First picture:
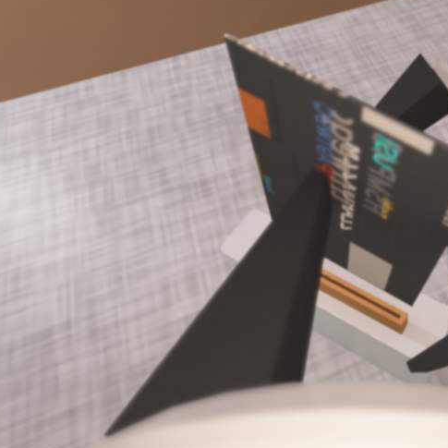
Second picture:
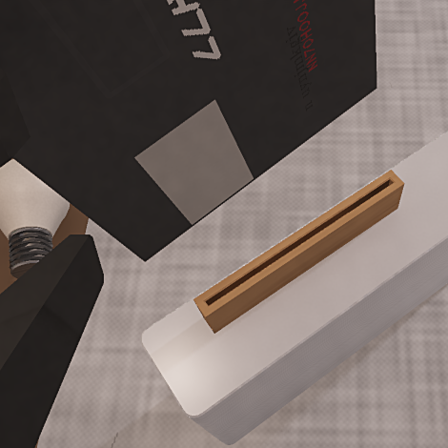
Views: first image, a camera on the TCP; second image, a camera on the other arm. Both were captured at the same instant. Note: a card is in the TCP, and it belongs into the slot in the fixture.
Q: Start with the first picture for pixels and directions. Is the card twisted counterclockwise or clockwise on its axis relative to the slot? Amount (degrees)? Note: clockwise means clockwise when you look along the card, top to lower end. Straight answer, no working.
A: 1° counterclockwise
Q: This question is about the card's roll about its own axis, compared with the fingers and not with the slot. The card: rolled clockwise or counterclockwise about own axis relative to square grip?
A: Clockwise
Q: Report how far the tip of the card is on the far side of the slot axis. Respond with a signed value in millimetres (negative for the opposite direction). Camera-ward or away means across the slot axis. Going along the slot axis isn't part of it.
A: -6.7
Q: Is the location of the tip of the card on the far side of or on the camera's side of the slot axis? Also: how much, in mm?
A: 6.7 mm to the camera's side
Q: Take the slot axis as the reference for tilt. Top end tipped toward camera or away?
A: toward
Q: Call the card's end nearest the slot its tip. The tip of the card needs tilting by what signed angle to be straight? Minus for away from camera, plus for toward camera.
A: +6°
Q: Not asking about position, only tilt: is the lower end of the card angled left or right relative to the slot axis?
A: Left
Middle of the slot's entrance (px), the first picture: [340, 285]
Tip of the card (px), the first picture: [342, 266]
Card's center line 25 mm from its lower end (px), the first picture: [343, 236]
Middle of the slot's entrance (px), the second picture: [304, 238]
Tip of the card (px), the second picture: [263, 171]
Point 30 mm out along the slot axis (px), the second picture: [301, 165]
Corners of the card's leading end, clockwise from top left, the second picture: [149, 254], [368, 90], [371, 93], [151, 257]
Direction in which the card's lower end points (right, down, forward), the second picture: [0.13, 0.35, 0.93]
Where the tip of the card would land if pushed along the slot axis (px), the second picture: [274, 244]
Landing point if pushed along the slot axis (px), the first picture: [350, 298]
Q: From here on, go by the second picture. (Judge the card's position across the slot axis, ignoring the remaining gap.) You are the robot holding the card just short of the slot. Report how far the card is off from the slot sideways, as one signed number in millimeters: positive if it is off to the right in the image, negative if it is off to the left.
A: -7.0 mm
